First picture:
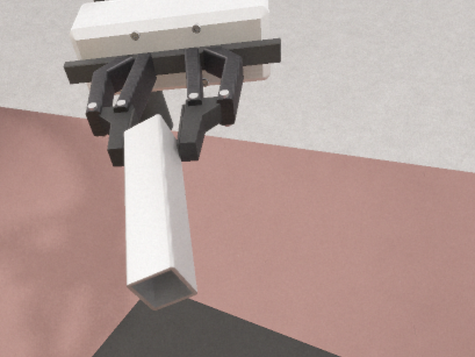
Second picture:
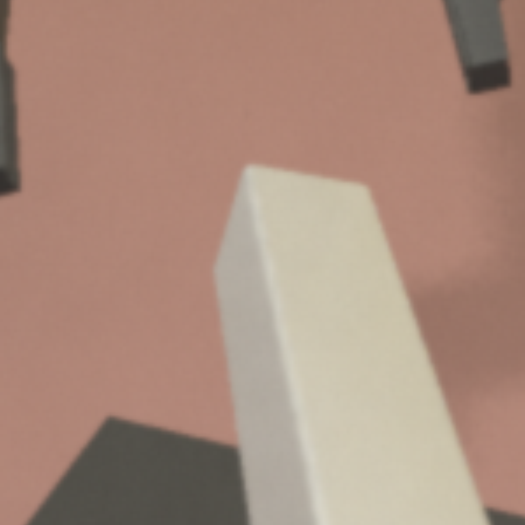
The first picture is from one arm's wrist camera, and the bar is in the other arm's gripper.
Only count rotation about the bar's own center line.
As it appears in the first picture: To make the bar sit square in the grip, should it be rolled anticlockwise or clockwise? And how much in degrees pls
clockwise, 18°
